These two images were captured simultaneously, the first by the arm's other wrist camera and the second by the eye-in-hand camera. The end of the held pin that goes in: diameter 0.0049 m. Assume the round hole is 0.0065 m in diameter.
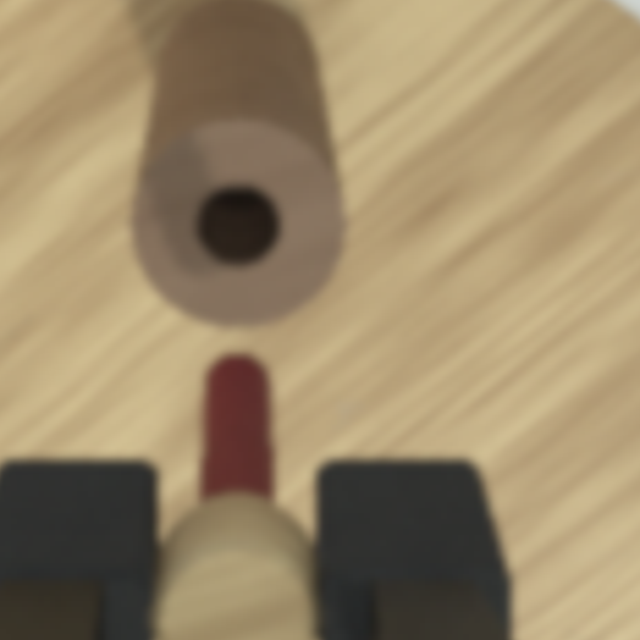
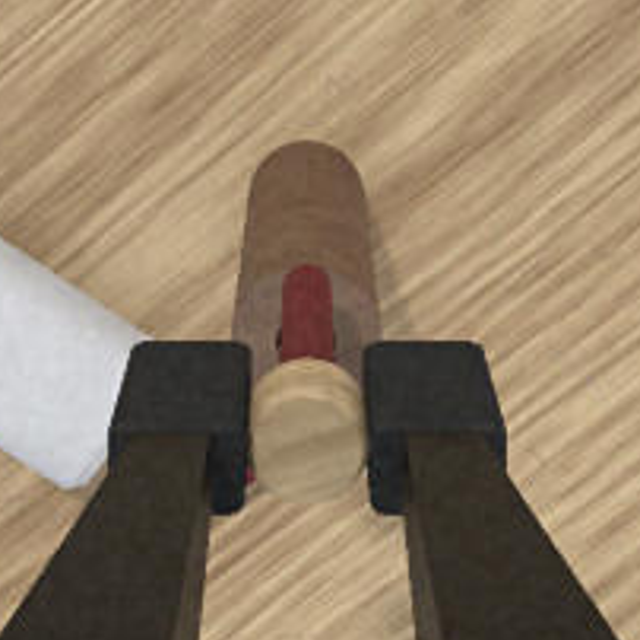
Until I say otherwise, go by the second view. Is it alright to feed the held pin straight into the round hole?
Not yet. Move the held pin 9 mm to the far side. Then slide it straight in.
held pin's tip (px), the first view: [237, 384]
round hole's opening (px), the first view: [238, 225]
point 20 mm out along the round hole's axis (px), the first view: [238, 302]
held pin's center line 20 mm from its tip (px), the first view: [237, 488]
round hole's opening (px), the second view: [306, 341]
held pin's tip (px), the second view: [307, 288]
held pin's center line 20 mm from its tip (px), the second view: [307, 358]
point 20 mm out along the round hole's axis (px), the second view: [306, 414]
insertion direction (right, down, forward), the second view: [0.00, -0.26, 0.97]
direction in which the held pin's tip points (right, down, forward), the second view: [0.00, -0.25, 0.97]
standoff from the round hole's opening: 10 mm
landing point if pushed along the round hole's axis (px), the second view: [307, 258]
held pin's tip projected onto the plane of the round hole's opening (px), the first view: [237, 342]
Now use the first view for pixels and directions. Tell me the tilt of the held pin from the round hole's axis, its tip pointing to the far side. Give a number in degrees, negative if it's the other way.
0
